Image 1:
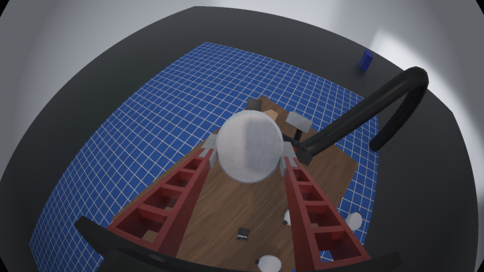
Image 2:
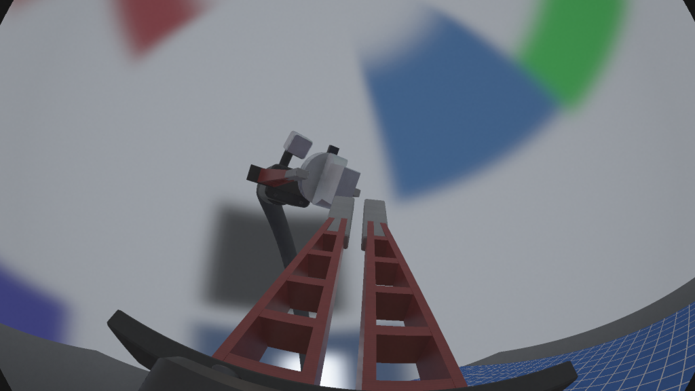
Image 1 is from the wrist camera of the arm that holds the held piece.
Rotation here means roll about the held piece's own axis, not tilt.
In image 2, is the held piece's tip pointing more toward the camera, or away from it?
toward
